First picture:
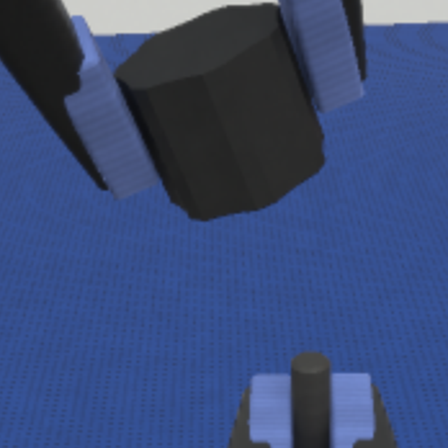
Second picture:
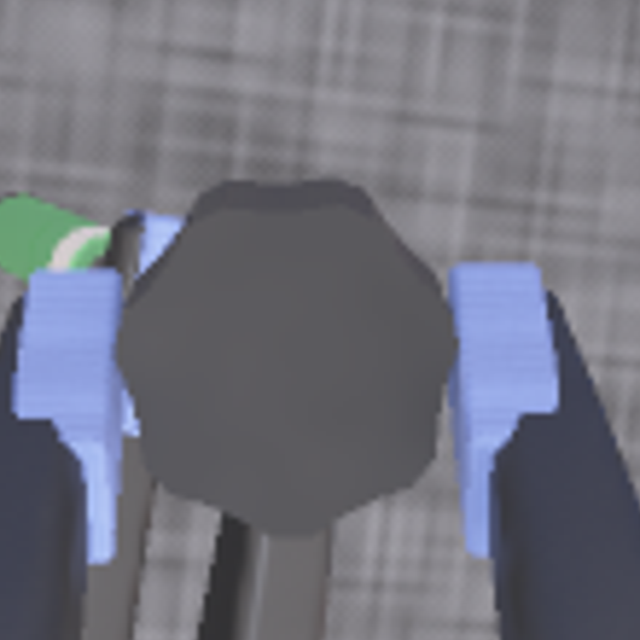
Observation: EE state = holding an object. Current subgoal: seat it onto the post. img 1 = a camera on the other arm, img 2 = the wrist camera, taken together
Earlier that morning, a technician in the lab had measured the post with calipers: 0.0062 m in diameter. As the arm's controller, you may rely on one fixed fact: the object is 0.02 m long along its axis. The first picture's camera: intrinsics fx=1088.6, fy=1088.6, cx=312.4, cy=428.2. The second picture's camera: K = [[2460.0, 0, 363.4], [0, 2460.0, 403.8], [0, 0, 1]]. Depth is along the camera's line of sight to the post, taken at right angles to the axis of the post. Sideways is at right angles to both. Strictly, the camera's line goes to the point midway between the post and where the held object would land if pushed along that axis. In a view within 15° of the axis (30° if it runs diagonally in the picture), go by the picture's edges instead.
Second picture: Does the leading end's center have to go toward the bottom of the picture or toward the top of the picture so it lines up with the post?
Down

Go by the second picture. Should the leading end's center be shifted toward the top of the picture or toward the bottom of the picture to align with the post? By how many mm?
3 mm down

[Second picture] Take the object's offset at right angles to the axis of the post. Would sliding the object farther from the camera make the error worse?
No

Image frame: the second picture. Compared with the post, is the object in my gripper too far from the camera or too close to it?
It's too close to the camera.
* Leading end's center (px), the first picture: (250, 174)
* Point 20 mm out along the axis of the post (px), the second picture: (335, 391)
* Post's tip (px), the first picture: (310, 359)
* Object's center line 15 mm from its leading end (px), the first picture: (211, 78)
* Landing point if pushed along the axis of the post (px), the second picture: (188, 280)
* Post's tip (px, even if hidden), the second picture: (262, 354)

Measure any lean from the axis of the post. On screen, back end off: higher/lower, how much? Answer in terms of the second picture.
Lower, 8.6°
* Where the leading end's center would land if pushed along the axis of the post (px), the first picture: (259, 342)

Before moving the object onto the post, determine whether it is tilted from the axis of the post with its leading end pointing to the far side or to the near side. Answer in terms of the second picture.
Far side

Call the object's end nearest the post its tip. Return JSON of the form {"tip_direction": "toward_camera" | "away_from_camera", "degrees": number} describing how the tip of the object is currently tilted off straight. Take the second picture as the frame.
{"tip_direction": "away_from_camera", "degrees": 15.8}
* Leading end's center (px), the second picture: (286, 324)
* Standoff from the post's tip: 28 mm
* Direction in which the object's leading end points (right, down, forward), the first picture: [0.32, 0.73, 0.60]
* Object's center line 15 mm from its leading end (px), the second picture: (287, 357)
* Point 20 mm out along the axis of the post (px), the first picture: (307, 241)

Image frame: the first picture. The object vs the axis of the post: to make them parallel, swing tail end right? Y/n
Yes

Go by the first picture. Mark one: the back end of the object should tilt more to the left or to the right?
right
